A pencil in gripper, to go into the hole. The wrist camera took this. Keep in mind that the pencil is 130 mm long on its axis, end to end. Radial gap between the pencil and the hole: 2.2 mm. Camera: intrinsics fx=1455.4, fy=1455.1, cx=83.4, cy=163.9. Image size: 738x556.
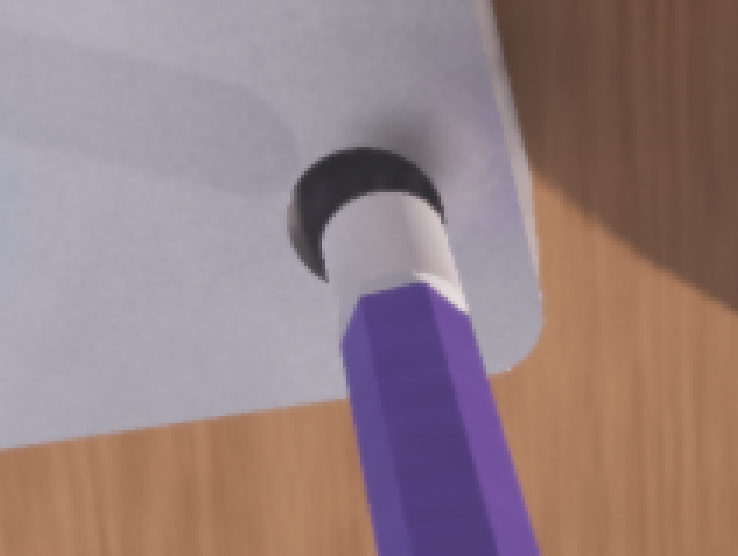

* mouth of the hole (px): [364, 221]
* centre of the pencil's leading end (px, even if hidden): [381, 234]
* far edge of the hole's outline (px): [351, 292]
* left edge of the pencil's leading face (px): [332, 231]
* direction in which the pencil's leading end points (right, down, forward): [0.03, -0.56, 0.83]
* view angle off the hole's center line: 21°
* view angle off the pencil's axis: 38°
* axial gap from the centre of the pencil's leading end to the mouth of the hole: 9.4 mm
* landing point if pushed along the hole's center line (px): [387, 199]
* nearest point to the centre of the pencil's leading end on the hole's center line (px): [357, 258]
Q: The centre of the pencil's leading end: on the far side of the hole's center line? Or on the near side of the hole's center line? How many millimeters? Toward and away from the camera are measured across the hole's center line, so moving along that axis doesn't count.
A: 2.7 mm to the near side
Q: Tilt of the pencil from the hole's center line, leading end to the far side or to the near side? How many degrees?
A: 14° to the near side
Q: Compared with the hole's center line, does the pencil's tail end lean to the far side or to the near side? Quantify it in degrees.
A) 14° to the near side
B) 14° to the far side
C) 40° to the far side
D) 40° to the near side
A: B
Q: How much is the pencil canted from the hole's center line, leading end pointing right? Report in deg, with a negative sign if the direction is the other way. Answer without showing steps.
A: -14
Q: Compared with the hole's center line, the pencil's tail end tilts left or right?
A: right
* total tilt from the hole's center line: 20°
